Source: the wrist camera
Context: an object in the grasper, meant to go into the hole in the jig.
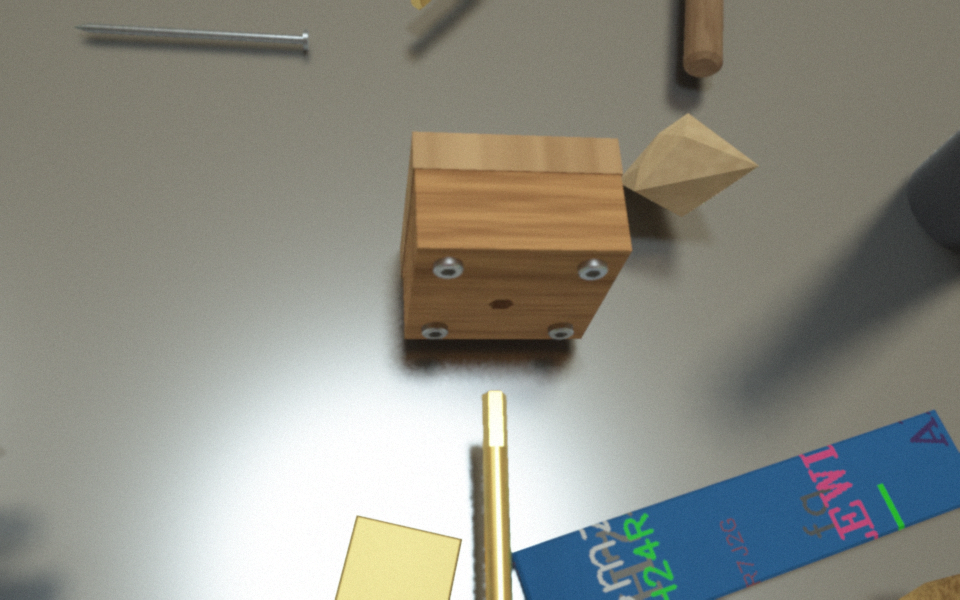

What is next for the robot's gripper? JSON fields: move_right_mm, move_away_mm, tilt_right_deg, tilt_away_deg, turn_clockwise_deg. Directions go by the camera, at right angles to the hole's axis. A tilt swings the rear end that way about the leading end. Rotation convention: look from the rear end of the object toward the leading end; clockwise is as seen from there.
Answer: {"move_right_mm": 2.4, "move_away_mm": 0.2, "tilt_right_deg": 2, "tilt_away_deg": 0, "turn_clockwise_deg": 3}
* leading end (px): (494, 393)
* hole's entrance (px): (501, 304)
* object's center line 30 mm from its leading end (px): (498, 569)
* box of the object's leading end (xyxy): [482, 390, 505, 397]
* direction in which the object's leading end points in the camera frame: [-0.02, -0.90, 0.44]
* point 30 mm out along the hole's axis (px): (513, 463)
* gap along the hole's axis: 17.3 mm
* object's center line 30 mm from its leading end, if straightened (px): (505, 569)
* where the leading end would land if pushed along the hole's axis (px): (488, 304)
